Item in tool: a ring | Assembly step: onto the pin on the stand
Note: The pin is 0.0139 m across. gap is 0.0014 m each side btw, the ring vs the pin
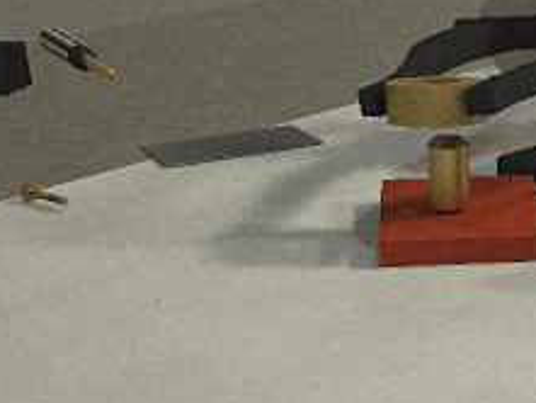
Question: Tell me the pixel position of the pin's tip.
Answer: (447, 138)
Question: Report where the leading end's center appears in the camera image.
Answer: (437, 120)
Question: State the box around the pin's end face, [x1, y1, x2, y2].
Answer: [433, 134, 462, 141]
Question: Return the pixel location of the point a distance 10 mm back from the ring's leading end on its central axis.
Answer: (436, 90)
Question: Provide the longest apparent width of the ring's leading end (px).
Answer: 101 px
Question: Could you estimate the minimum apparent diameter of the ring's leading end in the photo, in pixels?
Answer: 13 px
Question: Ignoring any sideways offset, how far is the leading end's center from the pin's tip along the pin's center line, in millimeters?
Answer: 6 mm
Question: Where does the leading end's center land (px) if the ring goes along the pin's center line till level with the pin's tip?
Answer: (438, 138)
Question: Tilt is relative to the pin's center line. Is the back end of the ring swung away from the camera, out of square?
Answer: Yes
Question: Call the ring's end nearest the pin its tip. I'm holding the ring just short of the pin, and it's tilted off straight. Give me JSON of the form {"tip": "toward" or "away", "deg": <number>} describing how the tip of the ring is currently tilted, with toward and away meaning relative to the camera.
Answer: {"tip": "toward", "deg": 7}
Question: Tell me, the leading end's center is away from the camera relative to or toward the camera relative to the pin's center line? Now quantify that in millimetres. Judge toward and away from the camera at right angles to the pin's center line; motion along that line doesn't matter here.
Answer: Can't tell exactly from this view: probably between 9 mm toward and 5 mm away. I'd look again from closer, or from another side.
